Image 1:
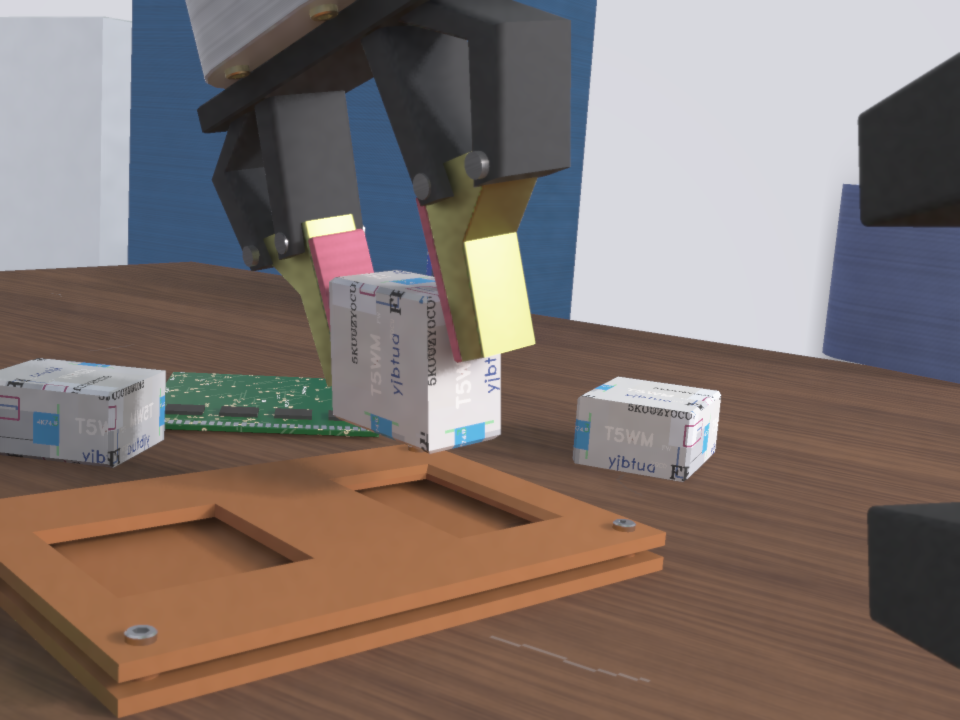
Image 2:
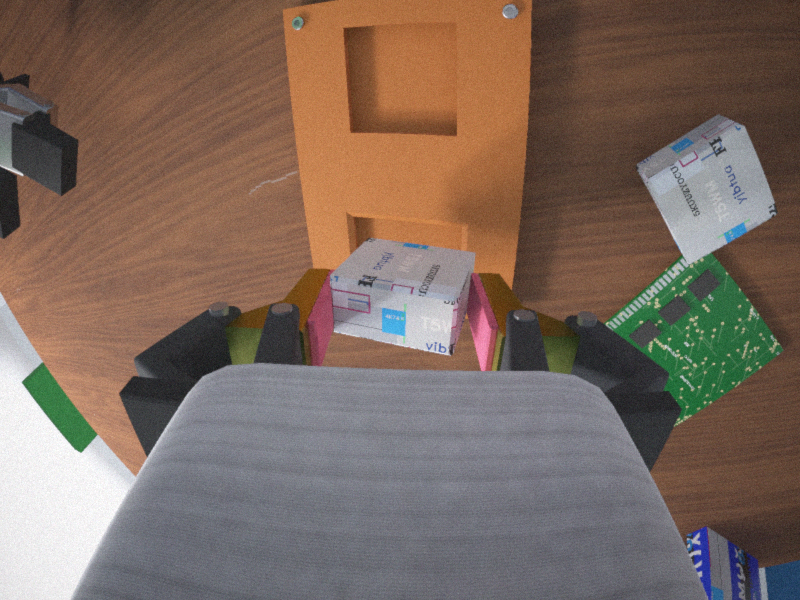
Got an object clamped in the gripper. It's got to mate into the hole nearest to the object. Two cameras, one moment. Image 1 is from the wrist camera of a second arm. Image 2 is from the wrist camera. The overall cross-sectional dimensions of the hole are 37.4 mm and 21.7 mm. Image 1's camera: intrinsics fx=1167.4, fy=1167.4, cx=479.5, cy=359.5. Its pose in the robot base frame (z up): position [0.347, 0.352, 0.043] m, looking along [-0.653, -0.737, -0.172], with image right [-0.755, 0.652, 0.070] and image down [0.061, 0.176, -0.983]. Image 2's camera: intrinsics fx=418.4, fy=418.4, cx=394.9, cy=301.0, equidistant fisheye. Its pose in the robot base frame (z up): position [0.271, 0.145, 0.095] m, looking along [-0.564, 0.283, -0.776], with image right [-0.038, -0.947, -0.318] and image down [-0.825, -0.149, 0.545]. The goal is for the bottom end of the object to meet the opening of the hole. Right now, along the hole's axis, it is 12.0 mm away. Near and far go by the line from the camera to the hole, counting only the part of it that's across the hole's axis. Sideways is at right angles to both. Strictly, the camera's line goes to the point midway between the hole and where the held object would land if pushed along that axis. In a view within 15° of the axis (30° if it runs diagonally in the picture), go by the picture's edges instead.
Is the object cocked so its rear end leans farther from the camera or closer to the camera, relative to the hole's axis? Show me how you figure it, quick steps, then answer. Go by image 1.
If it were straight, the object would be seen about 77° from end-on
It's seen about 74° from end-on
Its rear end leans 77 - 74 = 3° closer to the camera, so its leading end points farther from the camera
=> Closer
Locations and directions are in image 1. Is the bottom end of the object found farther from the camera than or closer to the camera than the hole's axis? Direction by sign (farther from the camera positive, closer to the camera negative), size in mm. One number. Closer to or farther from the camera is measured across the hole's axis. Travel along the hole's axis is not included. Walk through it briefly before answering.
Image 1: leading end at [414, 428], hole at [442, 497]
Image 2: leading end at [420, 269], hole at [405, 252]
Let g be the gap along the axis, d the offset away from image 1's camera, and s the offset to the right in image 1
s ≈ -6.4 mm
In image 1 it looks 13.1 mm out along the axis: 0.96 g + 0.29 d = 13.1
In image 2 it looks 6.7 mm across the axis (right is positive): 0.99 d - 0.15 s = 6.7
Solving: g = 11.9 mm, d = 5.8 mm
=> 5.8
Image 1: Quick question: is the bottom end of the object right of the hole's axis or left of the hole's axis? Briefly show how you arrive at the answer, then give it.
Leading end at [414, 428], hole at [442, 497]
Gap along the axis ≈ 12.0 mm
Pushed straight in, it lands at [410, 487]
Its miss has a component of 32.5 px left
Scale that way ≈ 5.06 px/mm
Offset = 32.5 / 5.06 = 6.4 mm
=> Left
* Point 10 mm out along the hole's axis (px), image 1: [445, 447]
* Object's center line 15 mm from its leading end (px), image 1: [413, 354]
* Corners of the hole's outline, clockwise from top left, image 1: [342, 480], [426, 467], [548, 515], [461, 533]
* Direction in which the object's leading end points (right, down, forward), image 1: [0.00, 0.98, 0.22]
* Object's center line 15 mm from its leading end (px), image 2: [406, 291]
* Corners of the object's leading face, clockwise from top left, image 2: [372, 239], [472, 253], [467, 299], [373, 283]
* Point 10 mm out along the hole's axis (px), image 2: [396, 266]
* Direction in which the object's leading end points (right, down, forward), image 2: [0.31, -0.48, 0.82]
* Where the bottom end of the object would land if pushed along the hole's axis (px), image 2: [430, 251]
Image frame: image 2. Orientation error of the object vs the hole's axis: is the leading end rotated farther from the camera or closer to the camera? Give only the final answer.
Farther
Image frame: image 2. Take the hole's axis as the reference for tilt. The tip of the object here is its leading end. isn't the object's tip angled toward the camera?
no
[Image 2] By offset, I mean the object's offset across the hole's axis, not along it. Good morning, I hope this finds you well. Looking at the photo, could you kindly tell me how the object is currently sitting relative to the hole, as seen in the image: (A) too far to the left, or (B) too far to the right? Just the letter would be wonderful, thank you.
B
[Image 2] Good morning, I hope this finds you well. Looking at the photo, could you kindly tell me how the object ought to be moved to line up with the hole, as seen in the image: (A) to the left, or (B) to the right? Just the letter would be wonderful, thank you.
A
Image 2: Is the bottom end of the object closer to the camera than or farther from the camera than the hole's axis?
Closer
